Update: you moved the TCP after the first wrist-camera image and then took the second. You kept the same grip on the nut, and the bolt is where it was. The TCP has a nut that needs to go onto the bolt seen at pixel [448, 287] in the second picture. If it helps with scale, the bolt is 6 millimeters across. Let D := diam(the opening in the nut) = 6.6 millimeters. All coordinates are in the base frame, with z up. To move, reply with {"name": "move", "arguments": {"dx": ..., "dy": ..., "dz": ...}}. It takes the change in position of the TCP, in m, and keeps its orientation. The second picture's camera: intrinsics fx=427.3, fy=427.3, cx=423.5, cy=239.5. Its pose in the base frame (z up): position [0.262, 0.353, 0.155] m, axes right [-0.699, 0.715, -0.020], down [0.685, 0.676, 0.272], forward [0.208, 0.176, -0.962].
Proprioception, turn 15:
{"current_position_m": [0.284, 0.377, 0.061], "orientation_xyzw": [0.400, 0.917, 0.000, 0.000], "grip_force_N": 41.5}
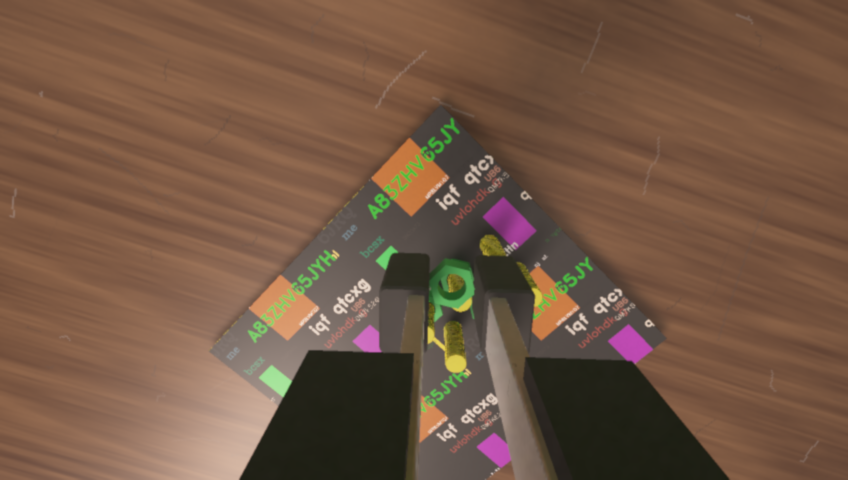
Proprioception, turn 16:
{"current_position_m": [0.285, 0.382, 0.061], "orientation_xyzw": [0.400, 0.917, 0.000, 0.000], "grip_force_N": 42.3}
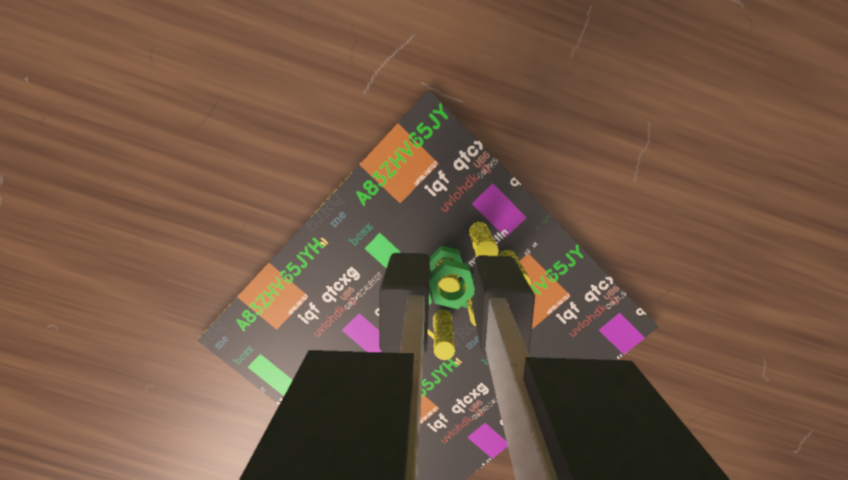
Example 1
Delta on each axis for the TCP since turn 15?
[0.001, 0.005, 0.000]

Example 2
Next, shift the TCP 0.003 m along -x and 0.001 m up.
{"name": "move", "arguments": {"dx": -0.003, "dy": 0.000, "dz": 0.001}}
